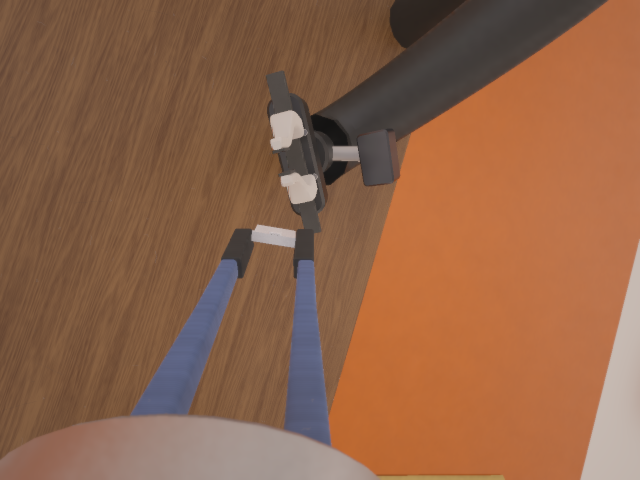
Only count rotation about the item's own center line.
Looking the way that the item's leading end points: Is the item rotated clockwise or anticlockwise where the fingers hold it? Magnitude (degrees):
Clockwise, 10 deg
